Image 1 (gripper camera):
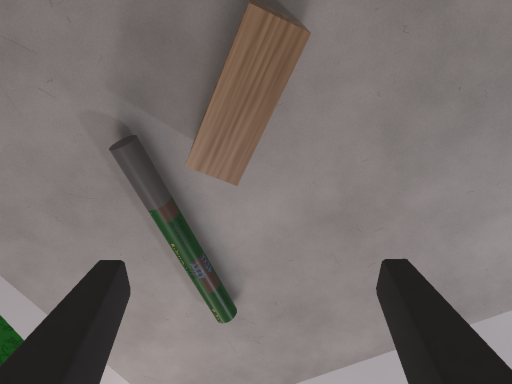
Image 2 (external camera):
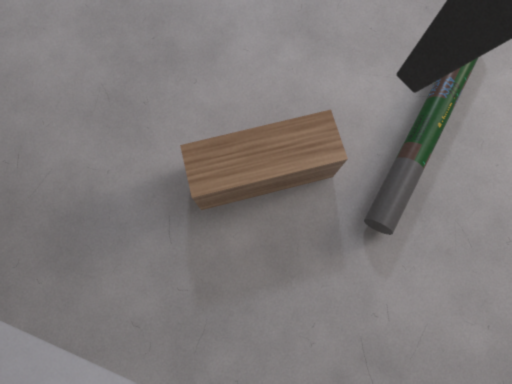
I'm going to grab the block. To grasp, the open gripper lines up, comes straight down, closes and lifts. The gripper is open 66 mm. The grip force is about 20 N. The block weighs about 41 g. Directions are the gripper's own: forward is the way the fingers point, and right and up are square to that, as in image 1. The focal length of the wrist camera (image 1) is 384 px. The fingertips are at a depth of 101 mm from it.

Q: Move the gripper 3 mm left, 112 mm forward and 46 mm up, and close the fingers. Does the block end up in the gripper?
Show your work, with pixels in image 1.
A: Open fingertips: [172, 29] and [318, 29]
Their height above the table: 11 mm
Way in: clear.
The fingers overlap it by 21 mm from their tips.
Width at the pads: 31 mm
Once gripped, the pads press on it about 10° from head-on.
Weight: about 41 g
Center of mass: [243, 95], 32 mm horizontally from the middle of where it's gripped
The pads can hold that.
Answer: Yes
